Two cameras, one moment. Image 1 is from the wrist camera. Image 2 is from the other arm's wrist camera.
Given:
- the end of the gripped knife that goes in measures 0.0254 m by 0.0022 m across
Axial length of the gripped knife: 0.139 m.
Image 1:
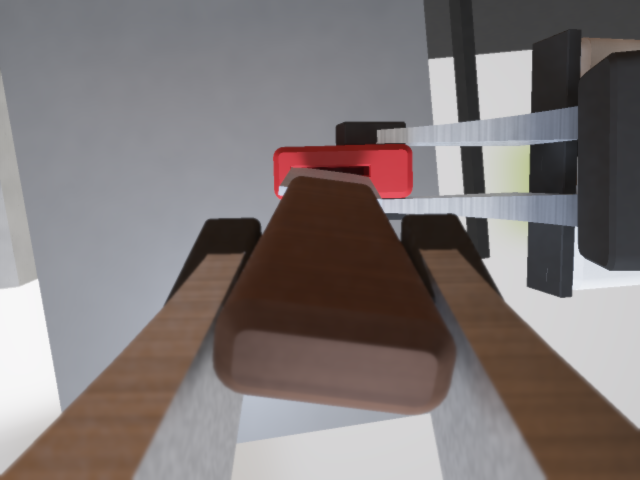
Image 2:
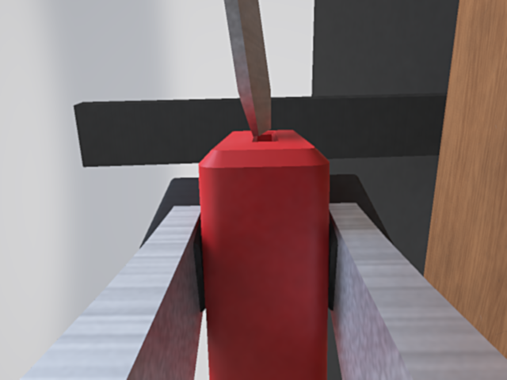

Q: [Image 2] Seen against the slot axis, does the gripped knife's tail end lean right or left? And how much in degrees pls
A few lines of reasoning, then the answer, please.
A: Tip at (262, 132)
20 mm back along its center line: (247, 26)
If it were straight, that would be at (260, 25)
The difference has a component of 13.2 px left
At about 5.31 px/mm, that's 13.2 / 5.31 = 2.5 mm
Its tail end leans asin(2.5 / 20) = 7° that way, so its tip points right
Answer: 7° left
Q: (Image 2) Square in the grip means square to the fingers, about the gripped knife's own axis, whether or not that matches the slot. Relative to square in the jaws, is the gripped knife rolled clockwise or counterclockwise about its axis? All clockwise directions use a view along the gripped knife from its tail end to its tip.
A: clockwise
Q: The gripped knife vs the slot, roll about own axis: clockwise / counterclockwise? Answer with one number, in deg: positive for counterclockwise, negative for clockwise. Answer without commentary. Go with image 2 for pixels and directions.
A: -9
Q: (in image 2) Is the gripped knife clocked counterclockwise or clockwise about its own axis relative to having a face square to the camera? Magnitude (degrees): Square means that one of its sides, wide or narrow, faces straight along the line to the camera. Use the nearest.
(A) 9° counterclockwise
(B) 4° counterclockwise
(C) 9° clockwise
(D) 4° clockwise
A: C
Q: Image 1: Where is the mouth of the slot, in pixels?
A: (330, 171)
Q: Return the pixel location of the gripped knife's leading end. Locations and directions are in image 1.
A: (329, 172)
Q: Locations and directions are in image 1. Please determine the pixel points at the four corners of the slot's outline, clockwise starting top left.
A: (291, 167), (369, 165), (369, 175), (291, 177)
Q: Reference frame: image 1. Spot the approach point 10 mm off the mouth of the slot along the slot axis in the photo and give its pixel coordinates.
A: (330, 171)
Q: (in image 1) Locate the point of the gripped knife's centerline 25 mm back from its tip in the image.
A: (330, 182)
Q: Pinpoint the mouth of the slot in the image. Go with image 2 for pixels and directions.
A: (264, 135)
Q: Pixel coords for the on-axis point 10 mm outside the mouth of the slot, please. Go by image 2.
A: (264, 83)
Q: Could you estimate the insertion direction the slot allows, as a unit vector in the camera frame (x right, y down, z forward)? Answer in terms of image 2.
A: [0.02, 0.98, 0.20]
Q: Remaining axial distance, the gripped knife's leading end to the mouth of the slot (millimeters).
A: 0.6 mm
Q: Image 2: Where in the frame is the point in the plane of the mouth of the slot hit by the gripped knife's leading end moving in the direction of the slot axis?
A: (262, 135)
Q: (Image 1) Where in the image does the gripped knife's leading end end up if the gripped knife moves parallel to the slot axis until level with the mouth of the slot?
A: (329, 172)
